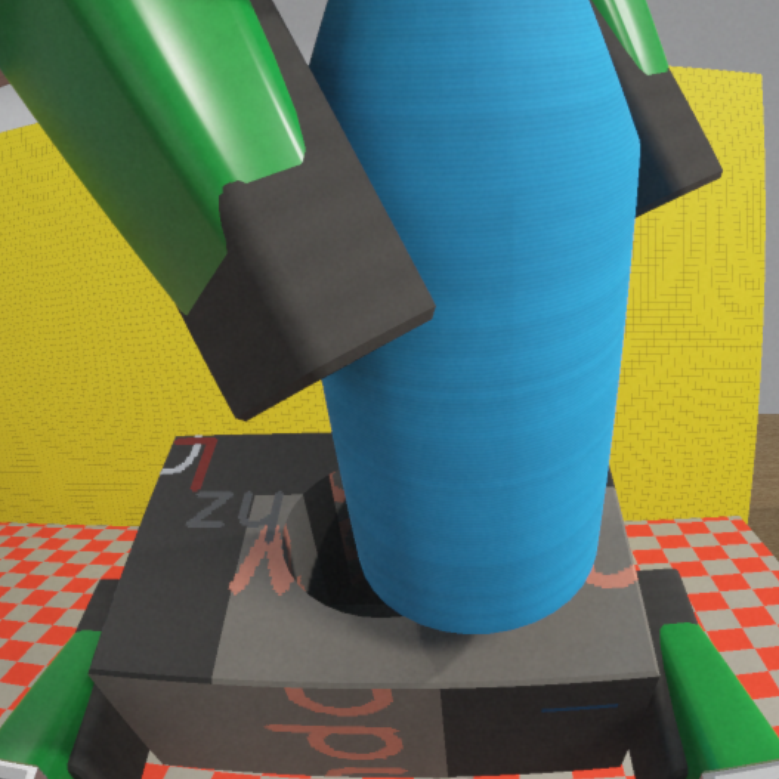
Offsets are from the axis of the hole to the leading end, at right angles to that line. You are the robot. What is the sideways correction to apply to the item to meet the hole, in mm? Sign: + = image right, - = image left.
-9.4 mm

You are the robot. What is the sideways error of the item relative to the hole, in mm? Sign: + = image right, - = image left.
+9.4 mm

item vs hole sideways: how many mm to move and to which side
9.4 mm, left

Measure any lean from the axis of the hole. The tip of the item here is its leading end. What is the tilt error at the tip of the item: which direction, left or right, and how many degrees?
Right, 2°

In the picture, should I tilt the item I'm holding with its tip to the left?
Yes

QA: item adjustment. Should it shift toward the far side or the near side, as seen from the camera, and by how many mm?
Far side, 7.8 mm

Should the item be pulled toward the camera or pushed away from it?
pushed
